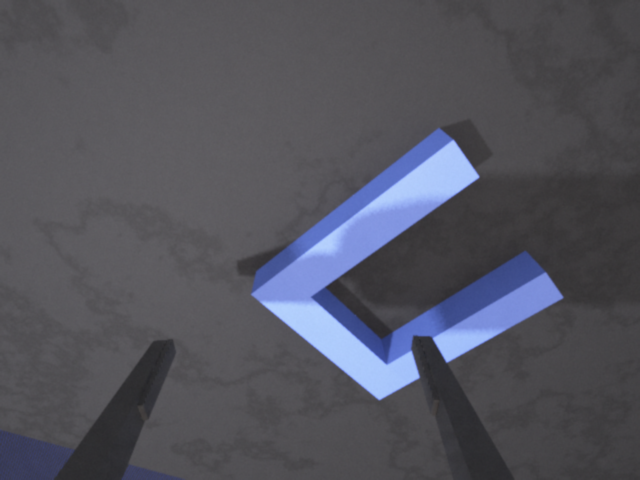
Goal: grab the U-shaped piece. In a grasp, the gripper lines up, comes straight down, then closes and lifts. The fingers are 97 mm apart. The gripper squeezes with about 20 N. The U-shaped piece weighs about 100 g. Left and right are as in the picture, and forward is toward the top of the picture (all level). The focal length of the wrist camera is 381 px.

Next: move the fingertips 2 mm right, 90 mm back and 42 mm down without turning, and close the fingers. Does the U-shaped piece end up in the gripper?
No.

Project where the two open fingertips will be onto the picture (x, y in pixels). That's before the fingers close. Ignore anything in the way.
[227, 401] and [382, 399]

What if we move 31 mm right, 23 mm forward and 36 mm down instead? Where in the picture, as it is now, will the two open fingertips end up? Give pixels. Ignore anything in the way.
[258, 250] and [466, 247]

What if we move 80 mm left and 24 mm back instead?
[1, 388] and [223, 384]
